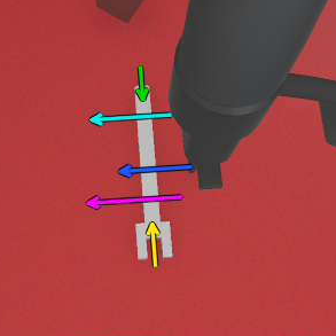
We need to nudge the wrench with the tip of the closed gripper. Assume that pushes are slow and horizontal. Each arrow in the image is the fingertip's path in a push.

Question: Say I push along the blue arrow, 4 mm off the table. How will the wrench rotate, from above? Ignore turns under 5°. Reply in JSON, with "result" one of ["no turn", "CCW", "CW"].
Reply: {"result": "CCW"}
